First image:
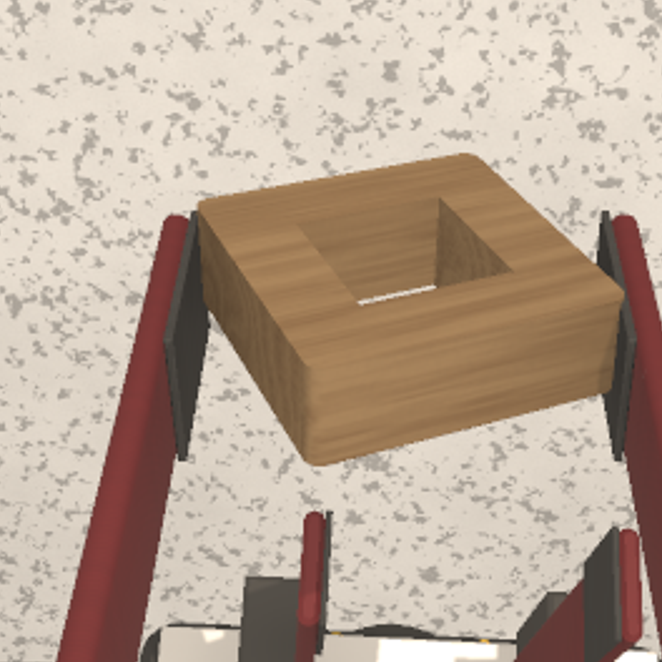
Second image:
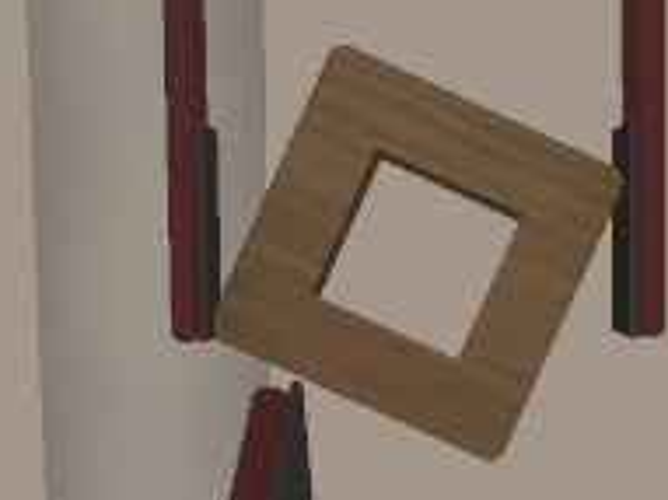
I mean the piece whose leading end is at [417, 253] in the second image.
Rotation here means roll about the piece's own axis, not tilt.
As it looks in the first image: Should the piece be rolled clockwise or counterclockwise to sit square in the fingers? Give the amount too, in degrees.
25° clockwise
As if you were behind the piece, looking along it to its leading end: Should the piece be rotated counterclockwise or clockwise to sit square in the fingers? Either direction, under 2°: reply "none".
Clockwise
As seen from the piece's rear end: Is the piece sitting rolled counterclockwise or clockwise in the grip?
Counterclockwise
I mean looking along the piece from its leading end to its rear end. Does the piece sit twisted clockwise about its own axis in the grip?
Yes
